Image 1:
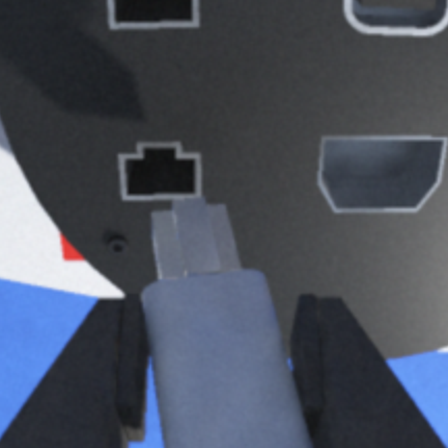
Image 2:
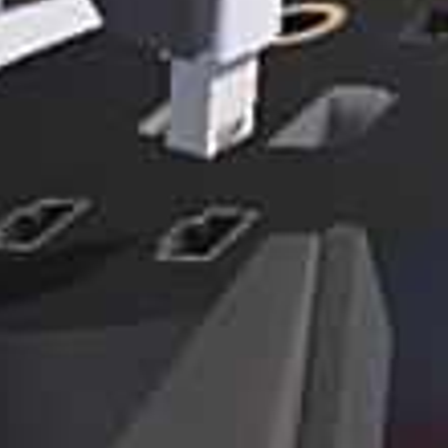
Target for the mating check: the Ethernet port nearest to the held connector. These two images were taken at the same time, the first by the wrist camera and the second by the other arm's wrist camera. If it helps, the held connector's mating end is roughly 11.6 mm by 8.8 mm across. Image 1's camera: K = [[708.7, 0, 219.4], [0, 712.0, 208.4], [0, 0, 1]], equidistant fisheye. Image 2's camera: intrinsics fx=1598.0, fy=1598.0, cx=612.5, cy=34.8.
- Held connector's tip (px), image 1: (188, 221)
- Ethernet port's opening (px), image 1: (160, 176)
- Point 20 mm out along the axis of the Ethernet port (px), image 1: (153, 243)
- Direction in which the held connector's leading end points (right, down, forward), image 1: [-0.18, -0.72, 0.67]
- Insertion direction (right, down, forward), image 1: [-0.02, -0.53, 0.85]
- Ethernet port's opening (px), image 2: (208, 234)
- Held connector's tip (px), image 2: (209, 139)
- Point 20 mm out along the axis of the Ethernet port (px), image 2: (174, 112)
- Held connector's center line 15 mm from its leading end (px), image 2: (216, 44)
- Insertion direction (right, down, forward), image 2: [0.14, 0.92, 0.38]
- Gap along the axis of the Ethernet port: 13.1 mm
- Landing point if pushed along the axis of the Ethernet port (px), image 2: (230, 217)
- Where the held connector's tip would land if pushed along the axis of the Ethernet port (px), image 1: (189, 179)
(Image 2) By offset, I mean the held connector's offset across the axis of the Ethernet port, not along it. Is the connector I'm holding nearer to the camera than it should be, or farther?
It's farther than it should be.
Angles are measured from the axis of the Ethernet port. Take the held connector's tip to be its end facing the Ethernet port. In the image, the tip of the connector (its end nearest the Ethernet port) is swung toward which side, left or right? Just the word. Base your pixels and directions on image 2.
left
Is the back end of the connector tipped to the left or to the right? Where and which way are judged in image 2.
right
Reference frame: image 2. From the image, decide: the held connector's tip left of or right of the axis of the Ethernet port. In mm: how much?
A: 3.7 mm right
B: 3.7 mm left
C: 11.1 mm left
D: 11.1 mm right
A
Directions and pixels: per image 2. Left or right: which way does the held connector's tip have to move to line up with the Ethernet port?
Left
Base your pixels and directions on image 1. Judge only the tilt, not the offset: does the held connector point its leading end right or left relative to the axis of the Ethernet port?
Left
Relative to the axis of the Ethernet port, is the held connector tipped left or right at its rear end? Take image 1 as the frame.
Right
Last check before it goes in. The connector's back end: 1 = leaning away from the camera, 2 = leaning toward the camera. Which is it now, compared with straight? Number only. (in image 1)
1
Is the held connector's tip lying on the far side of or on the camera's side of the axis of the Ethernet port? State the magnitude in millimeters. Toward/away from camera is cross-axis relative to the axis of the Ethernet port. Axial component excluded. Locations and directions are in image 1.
0.2 mm to the far side
